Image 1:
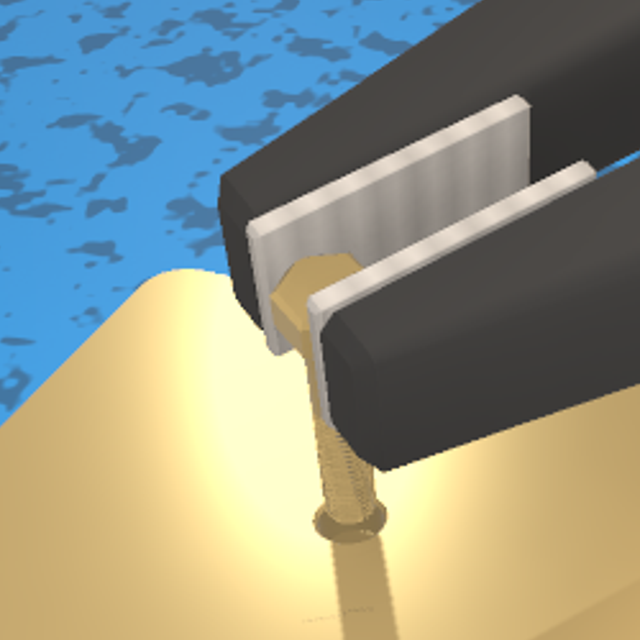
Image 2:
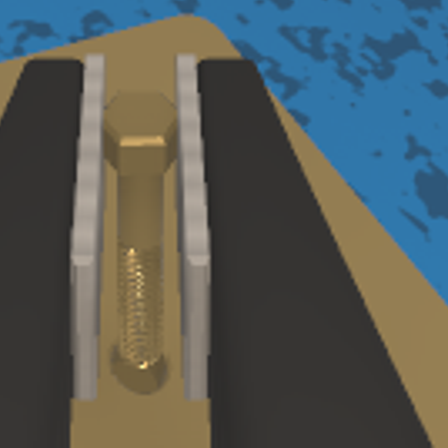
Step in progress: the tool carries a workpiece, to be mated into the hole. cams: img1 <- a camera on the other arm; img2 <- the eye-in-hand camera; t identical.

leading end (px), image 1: (350, 503)
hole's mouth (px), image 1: (350, 518)
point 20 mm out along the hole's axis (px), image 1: (322, 304)
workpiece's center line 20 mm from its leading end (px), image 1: (330, 335)
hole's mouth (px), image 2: (139, 361)
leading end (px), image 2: (140, 348)
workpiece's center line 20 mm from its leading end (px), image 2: (140, 162)
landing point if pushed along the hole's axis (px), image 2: (136, 361)
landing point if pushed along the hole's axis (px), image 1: (352, 520)

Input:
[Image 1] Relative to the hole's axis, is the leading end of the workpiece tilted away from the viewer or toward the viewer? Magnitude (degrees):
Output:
away, 14 degrees

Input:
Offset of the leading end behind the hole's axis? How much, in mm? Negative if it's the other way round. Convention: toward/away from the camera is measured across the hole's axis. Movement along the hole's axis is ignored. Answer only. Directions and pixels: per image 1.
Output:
-0.3

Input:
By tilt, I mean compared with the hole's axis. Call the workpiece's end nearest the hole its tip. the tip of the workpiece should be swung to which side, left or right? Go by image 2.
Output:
left
